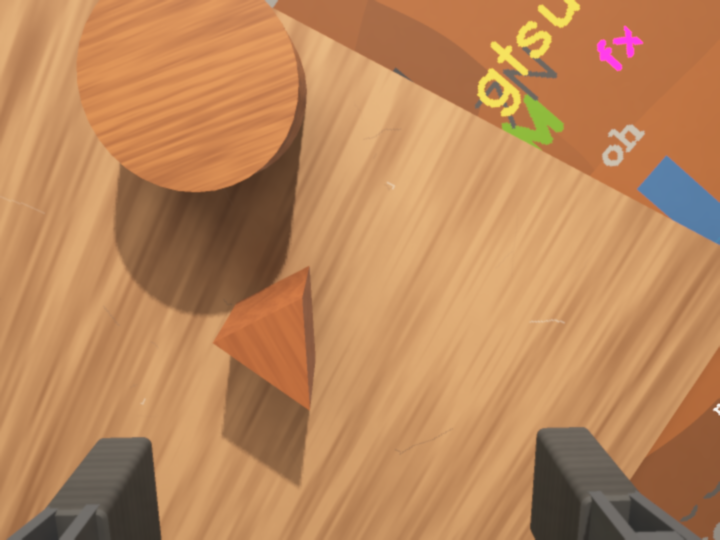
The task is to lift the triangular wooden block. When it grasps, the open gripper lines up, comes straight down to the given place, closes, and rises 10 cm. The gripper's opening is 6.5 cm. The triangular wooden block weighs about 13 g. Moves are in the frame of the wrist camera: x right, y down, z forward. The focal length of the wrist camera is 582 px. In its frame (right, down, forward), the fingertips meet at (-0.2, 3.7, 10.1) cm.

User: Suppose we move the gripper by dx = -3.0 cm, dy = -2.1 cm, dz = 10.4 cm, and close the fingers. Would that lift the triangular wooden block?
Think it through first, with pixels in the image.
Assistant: Open fingertips: (174, 317) and (359, 313)
Their height above the table: 1.4 cm
Way in: clear.
The fingers overlap it by 2.9 cm from their tips.
Width at the pads: 2.7 cm
Once gripped, the pads press on it head-on.
Weight: about 13 g
Center of mass: (282, 328), 0.4 cm horizontally from the middle of where it's gripped
The pads can hold that.
Answer: Yes.
